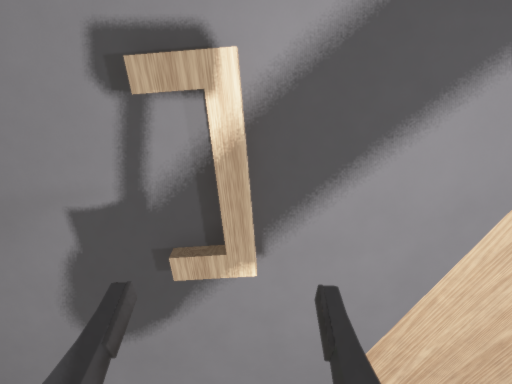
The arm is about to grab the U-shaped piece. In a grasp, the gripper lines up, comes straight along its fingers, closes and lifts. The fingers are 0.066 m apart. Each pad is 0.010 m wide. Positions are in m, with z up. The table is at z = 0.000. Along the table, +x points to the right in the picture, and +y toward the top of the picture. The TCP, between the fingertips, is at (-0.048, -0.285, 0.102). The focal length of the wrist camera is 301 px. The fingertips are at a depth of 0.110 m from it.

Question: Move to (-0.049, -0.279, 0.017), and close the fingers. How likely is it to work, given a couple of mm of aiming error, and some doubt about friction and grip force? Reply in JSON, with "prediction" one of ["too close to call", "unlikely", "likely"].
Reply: {"prediction": "unlikely"}

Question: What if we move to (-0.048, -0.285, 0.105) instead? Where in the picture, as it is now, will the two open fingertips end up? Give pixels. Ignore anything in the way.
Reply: (131, 294) and (317, 296)

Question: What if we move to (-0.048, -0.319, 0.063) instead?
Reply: (172, 290) and (297, 291)
